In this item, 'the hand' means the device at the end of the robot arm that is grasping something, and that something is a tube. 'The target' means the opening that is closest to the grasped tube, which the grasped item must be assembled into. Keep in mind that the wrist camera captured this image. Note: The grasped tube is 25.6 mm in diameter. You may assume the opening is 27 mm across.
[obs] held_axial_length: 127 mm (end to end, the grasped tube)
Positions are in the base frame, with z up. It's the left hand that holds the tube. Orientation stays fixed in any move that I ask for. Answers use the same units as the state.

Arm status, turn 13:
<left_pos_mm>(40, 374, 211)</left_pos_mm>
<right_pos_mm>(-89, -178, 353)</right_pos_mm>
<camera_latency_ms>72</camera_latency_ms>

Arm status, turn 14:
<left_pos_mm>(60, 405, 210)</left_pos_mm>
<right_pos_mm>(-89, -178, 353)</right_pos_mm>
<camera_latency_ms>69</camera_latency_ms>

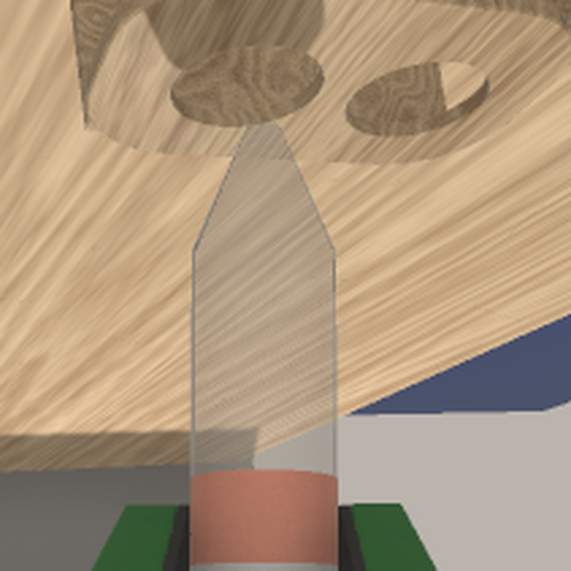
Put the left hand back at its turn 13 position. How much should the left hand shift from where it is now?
(-20, -31, 1)

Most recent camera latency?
69 ms
